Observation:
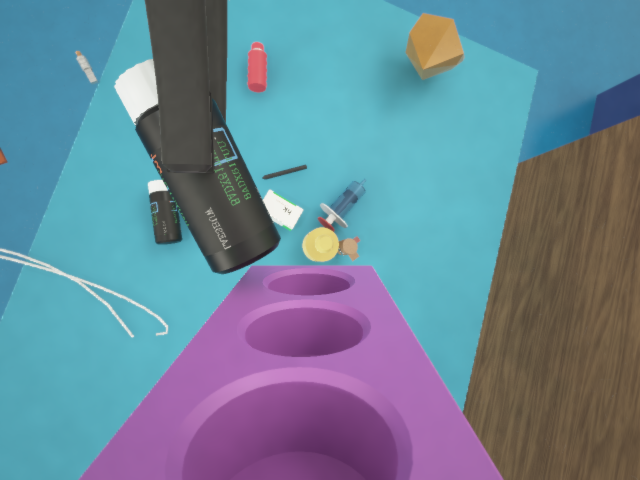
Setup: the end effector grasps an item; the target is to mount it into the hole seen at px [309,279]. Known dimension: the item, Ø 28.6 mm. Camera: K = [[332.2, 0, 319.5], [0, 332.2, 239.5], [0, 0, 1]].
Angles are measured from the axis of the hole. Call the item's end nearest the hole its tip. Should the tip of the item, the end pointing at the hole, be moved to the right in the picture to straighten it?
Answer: No
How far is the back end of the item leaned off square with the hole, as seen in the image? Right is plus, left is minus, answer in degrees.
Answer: -24°
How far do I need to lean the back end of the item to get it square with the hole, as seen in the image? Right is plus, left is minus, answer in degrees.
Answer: 24°
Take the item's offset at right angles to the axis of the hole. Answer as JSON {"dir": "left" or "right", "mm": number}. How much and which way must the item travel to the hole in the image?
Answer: {"dir": "right", "mm": 23}
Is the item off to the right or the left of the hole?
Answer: It's off to the left.
